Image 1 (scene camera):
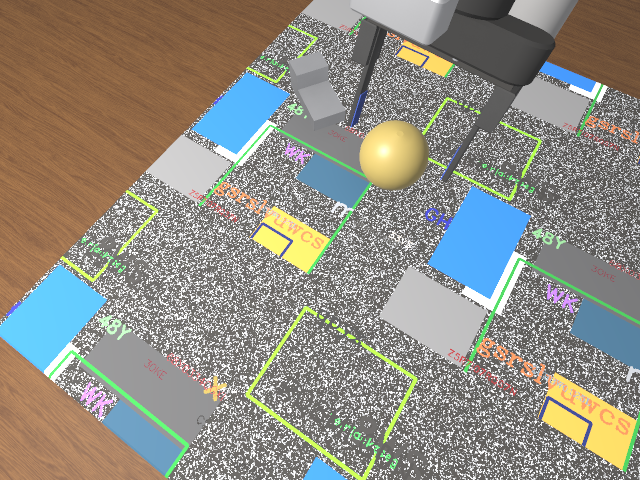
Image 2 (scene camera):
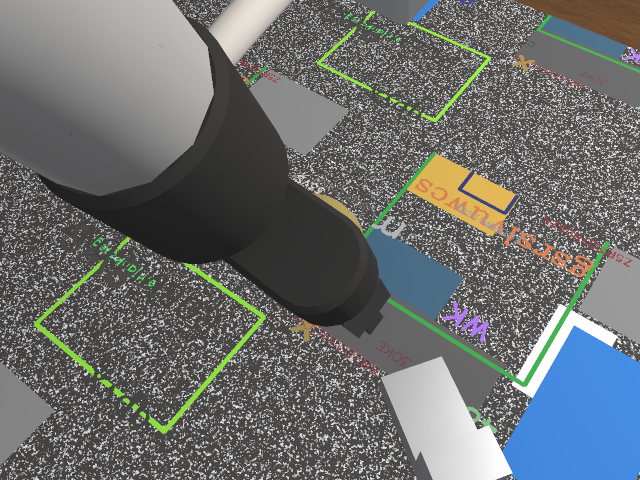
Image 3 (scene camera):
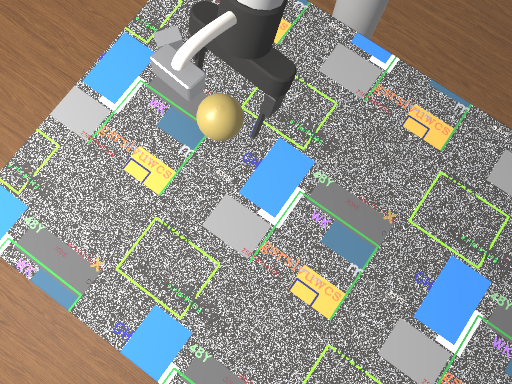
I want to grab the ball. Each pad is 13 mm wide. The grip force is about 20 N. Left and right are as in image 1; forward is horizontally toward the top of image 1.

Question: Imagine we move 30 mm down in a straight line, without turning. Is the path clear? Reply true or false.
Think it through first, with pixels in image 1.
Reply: Path of the gripper's tip: (396, 150) to (391, 167)
Height above the table: 27 mm to -3 mm
After 25 mm, a finger hits the table at (355, 138).
Answer: false
